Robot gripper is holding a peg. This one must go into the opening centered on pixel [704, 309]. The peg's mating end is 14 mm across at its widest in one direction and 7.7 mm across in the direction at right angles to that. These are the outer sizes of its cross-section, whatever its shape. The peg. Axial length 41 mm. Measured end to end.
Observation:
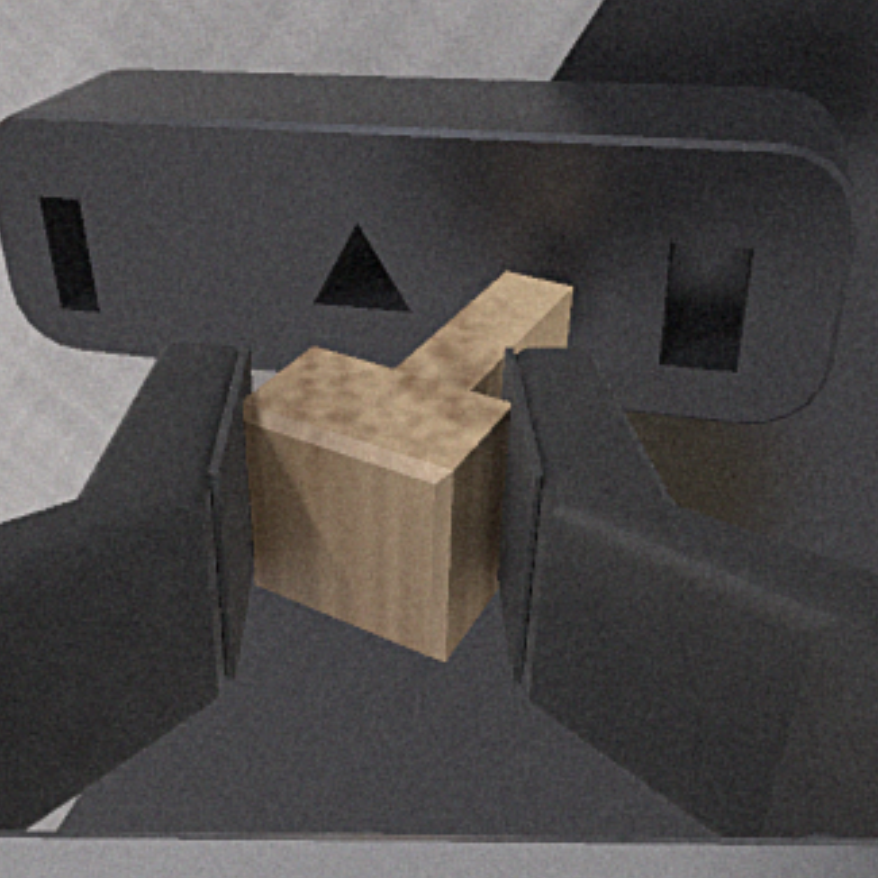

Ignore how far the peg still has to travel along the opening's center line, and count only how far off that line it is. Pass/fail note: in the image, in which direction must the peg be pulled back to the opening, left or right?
Right
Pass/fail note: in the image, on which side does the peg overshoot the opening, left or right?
Left
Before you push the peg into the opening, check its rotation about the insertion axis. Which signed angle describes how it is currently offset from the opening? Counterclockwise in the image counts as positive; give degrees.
-3°
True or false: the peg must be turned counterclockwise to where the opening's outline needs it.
True
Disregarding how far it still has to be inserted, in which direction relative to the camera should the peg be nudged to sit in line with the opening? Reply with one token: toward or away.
toward
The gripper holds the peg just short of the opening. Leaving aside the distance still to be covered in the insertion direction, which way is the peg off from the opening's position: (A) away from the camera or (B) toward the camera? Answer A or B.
A
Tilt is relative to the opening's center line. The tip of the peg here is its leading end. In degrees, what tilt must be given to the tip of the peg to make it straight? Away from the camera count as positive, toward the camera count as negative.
+3°
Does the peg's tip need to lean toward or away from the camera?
It needs to lean away from the camera.
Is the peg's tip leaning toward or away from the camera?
It's leaning toward the camera.
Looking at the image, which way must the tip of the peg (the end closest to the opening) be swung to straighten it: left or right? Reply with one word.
left
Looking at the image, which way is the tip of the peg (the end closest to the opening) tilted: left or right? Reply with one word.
right
